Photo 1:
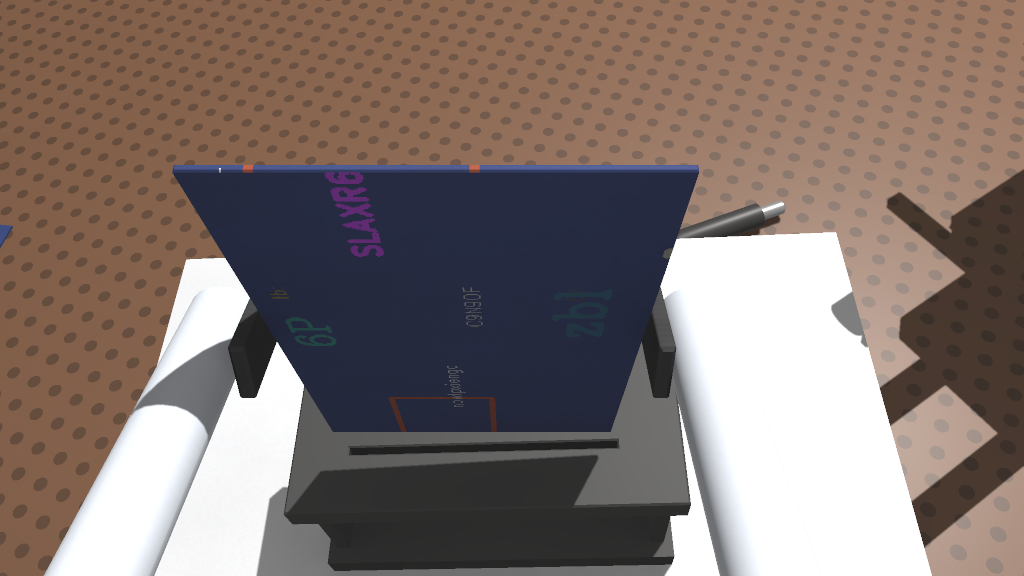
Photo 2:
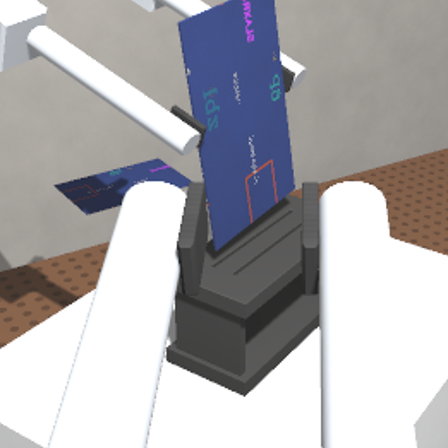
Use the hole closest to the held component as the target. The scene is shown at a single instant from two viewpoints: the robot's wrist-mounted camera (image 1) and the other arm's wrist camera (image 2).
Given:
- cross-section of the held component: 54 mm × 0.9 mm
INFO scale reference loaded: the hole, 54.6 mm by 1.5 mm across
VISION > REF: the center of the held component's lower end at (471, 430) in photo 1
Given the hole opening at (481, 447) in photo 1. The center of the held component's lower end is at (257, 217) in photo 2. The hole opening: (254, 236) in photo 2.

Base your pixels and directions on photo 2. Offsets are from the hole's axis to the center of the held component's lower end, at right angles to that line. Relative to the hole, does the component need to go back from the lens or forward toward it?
Forward toward the lens, 1 mm.
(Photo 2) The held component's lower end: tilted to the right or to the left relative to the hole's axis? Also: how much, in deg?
Right, 7 deg
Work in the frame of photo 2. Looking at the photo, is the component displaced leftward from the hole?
No
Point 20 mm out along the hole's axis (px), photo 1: (471, 403)
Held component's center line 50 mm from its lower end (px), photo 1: (456, 319)
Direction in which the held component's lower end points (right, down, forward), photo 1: [0.00, 0.47, 0.88]
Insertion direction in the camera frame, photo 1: [0.07, 0.56, 0.83]
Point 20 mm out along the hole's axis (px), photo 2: (255, 191)
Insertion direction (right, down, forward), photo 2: [-0.04, 0.90, 0.44]
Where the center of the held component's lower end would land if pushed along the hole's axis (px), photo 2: (257, 235)
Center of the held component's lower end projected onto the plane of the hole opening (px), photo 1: (476, 446)
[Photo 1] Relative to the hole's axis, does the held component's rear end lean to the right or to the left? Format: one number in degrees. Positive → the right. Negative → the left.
+2
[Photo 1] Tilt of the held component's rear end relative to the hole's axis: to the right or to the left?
Right
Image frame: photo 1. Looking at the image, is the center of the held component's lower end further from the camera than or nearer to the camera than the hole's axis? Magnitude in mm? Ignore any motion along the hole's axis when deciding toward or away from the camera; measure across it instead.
Further, 1 mm
